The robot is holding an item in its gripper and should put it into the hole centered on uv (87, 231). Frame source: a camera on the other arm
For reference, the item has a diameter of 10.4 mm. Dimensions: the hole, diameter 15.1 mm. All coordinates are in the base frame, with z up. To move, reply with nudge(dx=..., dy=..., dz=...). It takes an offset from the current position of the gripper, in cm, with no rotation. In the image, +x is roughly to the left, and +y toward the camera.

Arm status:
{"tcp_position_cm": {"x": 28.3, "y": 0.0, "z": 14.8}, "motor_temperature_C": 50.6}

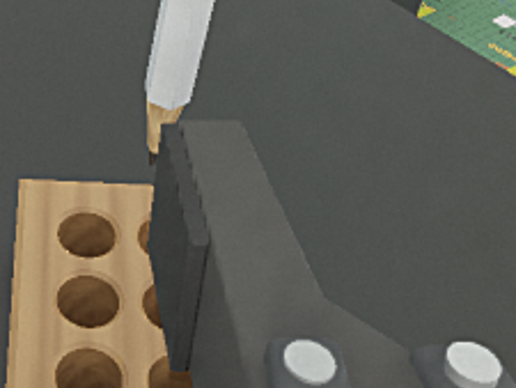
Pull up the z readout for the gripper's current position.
14.8
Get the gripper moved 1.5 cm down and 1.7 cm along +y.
nudge(dx=0.0, dy=1.7, dz=-1.5)
